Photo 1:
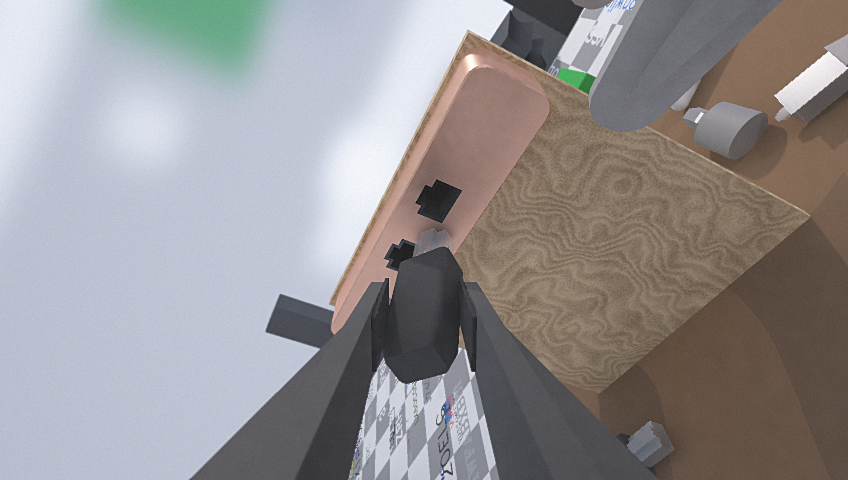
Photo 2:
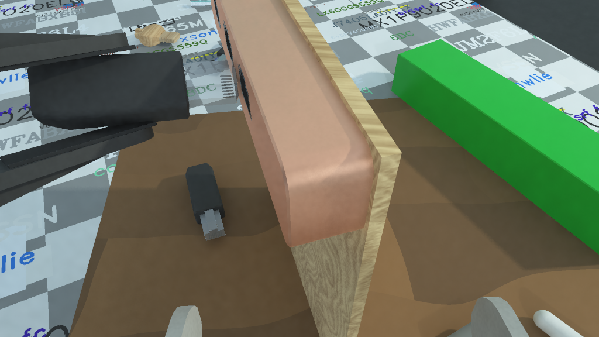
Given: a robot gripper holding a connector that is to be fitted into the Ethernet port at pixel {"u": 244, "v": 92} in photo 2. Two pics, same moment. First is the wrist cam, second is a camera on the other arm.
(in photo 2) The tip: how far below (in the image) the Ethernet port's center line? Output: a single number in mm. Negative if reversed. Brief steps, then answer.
Tip at [235, 82], Ethernet port at [244, 92]
Gap along the axis ≈ 0.8 mm
Pushed straight in, it lands at [237, 81]
Its miss has a component of 11.9 px toward the top of the picture
Scale that way ≈ 3.49 px/mm
Offset = 11.9 / 3.49 = 3.4 mm
So: -3.4
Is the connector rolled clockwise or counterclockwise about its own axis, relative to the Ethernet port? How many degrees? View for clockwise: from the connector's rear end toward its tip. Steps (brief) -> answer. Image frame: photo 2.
Across its tip, its midline runs from [232, 64] to [238, 99]
Matched to the Ethernet port, that would run from [232, 72] to [238, 92]
So it's rolled about 35° clockwise
So: clockwise, 35°
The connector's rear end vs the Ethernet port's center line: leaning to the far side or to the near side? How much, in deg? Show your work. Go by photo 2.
If it were straight, the connector would be seen about 86° from end-on
It's seen about 82° from end-on
Its rear end leans 86 - 82 = 4° to the near side, so its tip points to the far side
So: near side, 4°
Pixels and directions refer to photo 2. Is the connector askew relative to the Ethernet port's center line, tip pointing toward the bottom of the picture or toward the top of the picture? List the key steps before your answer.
Tip at [235, 82]
50 mm back along its center line: [55, 95]
If it were straight, that would be at [63, 112]
The difference has a component of 17.8 px toward the top of the picture
At about 3.68 px/mm, that's 17.8 / 3.68 = 4.8 mm
Its rear end leans asin(4.8 / 50) = 6° that way, so its tip points toward the bottom of the picture
So: down
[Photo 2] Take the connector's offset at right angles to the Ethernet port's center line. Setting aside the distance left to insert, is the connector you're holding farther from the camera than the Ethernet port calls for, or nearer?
Farther
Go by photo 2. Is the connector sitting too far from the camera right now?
Yes
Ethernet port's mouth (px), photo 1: [439, 201]
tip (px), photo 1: [435, 241]
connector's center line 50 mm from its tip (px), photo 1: [418, 351]
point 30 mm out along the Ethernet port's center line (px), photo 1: [442, 260]
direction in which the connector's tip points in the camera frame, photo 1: [0.11, -0.56, 0.82]
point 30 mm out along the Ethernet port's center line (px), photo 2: [132, 113]
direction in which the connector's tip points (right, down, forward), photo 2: [0.95, -0.13, 0.27]
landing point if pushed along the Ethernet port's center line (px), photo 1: [435, 240]
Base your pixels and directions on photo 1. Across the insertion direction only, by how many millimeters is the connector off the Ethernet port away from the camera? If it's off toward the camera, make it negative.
+15.7 mm
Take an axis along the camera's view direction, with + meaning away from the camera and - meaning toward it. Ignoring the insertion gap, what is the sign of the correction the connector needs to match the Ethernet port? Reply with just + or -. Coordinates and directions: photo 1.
-
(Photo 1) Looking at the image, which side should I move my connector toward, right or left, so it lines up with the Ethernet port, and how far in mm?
Right, 1.8 mm
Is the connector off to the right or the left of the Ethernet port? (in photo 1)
It's off to the left.
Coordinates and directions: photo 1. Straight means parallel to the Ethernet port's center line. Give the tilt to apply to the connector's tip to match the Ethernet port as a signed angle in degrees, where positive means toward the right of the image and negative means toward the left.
-6°
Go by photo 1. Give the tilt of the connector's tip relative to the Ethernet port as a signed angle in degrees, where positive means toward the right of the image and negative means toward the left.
+6°
